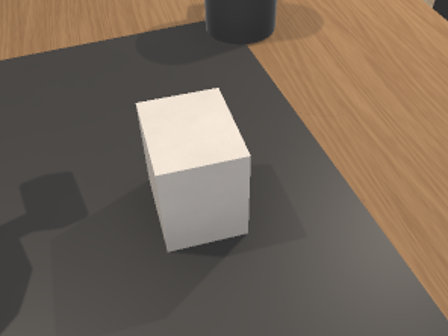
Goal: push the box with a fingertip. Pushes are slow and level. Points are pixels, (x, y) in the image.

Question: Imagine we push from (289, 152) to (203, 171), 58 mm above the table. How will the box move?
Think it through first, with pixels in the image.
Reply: In the image, it goes mostly left.
The center of mass is at (193, 169). Projected to the push's height, it's at (190, 142).
The push's line passes below the center of mass.
Pushing left, below the center of mass, turns it clockwise.
Answer: It slides, and turns clockwise by about 40° (seen from above).
